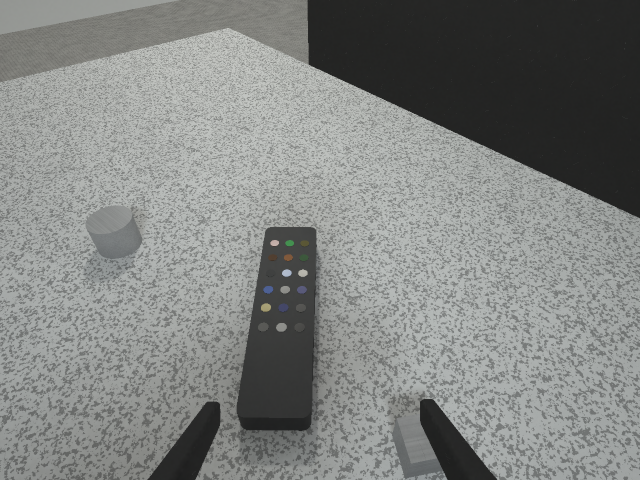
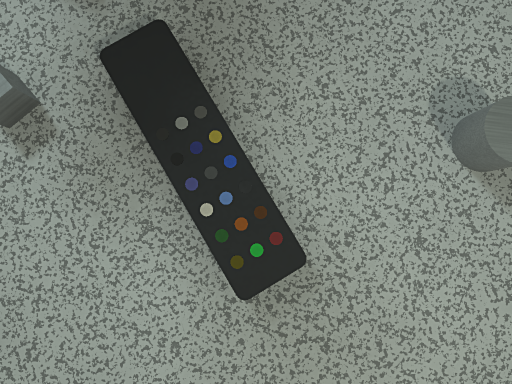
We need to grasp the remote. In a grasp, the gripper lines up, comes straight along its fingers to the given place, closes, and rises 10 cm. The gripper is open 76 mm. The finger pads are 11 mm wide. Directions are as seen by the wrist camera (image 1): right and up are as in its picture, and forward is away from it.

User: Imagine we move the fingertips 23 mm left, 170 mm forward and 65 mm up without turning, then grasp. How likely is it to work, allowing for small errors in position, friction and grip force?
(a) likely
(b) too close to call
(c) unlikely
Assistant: b

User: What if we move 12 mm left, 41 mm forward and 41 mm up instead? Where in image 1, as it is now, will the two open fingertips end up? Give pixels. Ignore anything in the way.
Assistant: (214, 292) and (373, 291)

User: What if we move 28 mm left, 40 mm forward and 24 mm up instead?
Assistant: (182, 327) and (341, 326)

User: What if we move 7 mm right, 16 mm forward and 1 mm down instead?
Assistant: (244, 399) and (426, 397)

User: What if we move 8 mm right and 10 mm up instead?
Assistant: (241, 387) and (441, 385)

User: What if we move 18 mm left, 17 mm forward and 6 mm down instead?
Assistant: (188, 409) and (368, 407)

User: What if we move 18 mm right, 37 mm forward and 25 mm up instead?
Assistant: (276, 327) and (438, 325)
